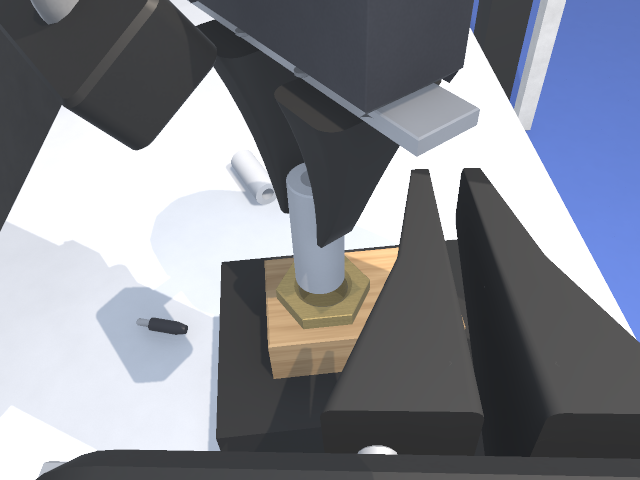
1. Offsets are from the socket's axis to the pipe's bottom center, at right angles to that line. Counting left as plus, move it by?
-1 mm
